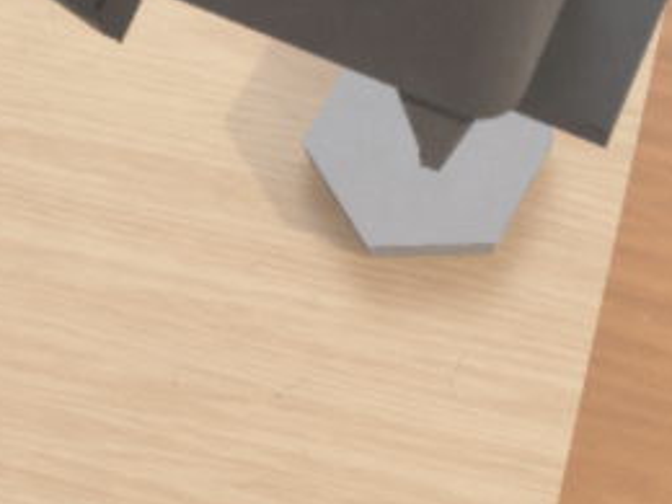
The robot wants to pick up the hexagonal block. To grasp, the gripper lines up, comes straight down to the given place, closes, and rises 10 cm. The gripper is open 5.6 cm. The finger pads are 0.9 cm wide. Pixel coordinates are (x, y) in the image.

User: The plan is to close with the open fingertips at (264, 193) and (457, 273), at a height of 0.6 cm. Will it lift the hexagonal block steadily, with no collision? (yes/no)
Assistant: no
